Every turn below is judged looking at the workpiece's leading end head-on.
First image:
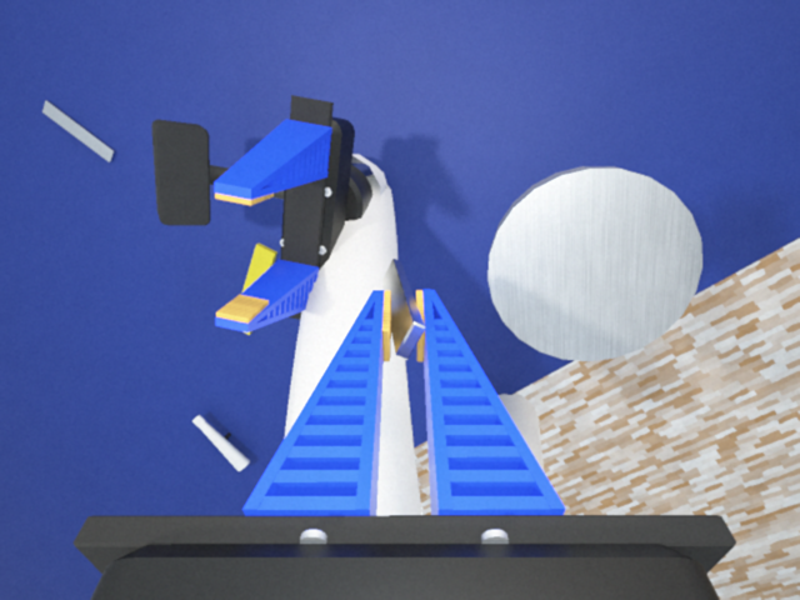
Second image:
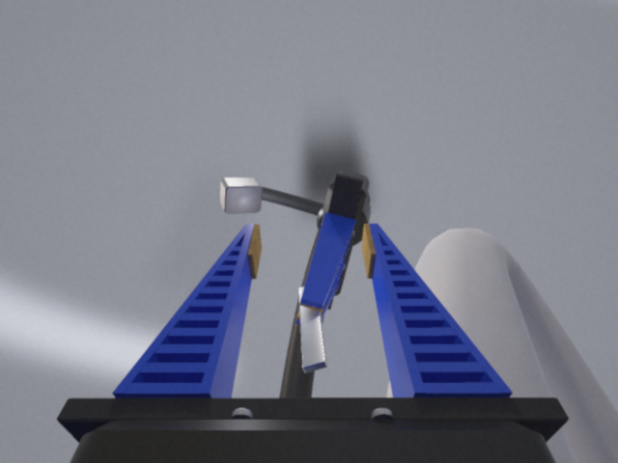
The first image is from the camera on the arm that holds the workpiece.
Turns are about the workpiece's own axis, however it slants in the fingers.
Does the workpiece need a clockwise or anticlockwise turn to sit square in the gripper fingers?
Clockwise

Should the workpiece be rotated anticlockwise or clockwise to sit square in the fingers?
Clockwise
